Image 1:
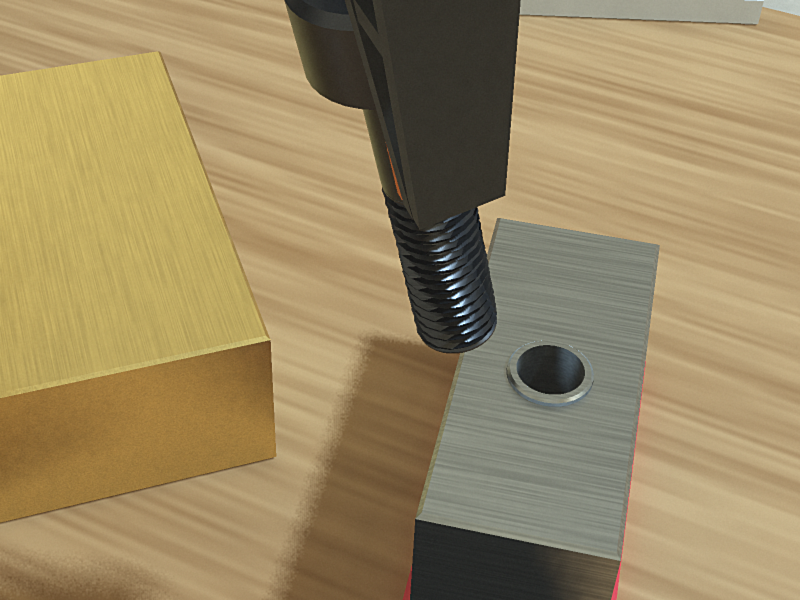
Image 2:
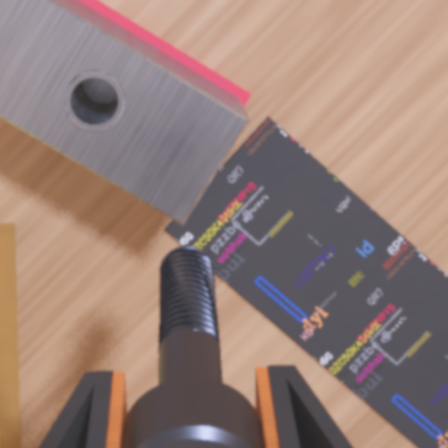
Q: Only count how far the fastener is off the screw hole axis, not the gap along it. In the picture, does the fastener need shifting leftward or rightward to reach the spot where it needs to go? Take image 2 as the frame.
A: It needs shifting leftward.
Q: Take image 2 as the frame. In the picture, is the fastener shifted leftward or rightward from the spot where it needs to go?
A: It's shifted rightward.
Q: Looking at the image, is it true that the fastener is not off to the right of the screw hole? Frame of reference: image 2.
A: No
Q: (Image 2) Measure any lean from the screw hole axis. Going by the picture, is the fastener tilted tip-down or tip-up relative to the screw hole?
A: tip-up
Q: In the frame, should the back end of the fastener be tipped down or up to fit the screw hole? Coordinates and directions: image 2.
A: up
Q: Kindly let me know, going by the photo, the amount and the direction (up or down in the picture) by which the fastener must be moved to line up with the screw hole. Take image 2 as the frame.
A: Up, 25.0 mm
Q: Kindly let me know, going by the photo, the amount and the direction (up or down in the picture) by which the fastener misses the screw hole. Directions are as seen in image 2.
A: Down, 25.0 mm
